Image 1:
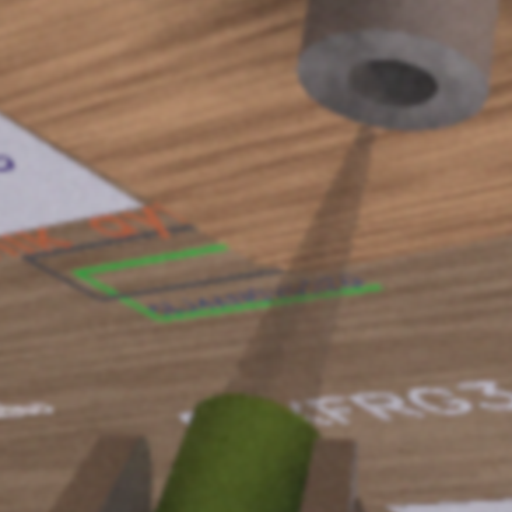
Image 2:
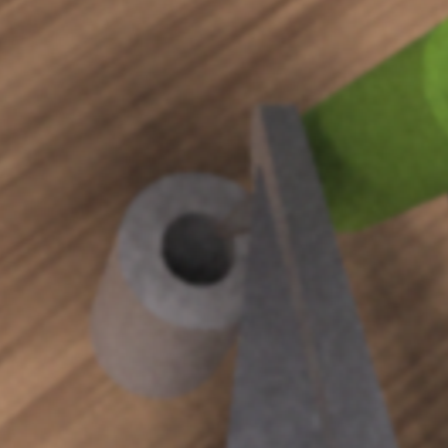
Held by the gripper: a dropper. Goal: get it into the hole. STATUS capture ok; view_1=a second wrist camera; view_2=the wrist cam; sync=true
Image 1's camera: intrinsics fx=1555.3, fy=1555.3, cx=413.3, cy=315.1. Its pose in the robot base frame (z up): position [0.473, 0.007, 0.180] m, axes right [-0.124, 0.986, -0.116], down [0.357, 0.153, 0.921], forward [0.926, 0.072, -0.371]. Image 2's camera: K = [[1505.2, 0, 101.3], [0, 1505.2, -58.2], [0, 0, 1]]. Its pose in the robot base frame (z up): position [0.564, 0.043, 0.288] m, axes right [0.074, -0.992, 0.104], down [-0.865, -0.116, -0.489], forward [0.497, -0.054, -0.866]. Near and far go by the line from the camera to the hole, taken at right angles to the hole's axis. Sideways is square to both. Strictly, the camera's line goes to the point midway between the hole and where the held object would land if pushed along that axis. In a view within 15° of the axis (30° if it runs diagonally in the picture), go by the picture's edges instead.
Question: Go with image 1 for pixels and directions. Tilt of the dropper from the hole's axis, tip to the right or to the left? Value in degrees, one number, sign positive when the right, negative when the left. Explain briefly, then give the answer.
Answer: Tip at (367, 131)
30 mm back along its center line: (289, 350)
If it were straight, that would be at (332, 374)
The difference has a component of 45.3 px to the left
At about 9.35 px/mm, that's 45.3 / 9.35 = 4.8 mm
Its tail end leans asin(4.8 / 30) = 9° that way, so its tip points to the right
So: 9
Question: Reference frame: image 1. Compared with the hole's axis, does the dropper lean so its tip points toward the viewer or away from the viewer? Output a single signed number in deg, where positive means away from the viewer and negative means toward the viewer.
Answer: 8
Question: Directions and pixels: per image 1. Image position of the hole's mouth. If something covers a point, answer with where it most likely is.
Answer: (392, 83)
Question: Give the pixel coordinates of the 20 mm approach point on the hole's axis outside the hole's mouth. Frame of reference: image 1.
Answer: (370, 238)
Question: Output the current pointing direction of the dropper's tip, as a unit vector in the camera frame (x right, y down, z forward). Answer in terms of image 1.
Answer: [0.26, -0.83, 0.49]
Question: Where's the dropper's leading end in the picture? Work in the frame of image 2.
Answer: (221, 231)
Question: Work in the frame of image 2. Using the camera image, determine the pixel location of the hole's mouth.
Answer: (198, 249)
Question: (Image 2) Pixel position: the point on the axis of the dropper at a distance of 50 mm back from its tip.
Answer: (377, 147)
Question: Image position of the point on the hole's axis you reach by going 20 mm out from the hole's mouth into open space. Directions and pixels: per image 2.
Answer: (223, 199)
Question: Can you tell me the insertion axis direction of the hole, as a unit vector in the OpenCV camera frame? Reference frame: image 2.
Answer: [-0.10, 0.49, 0.87]
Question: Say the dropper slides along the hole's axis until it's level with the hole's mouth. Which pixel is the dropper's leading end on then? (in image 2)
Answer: (213, 246)
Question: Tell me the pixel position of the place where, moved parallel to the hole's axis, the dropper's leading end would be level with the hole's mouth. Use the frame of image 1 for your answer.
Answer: (374, 83)
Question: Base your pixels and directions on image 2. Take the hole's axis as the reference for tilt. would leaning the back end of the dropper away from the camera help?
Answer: yes
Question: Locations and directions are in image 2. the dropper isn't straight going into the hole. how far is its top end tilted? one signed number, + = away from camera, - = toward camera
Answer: -3°
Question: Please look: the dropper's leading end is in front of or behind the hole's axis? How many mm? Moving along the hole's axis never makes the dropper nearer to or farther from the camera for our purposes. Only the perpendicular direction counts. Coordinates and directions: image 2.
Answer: behind, 1.3 mm
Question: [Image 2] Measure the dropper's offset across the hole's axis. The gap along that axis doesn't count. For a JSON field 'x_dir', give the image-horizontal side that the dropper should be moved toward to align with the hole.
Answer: left
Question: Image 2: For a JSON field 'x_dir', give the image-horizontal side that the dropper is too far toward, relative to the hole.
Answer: right
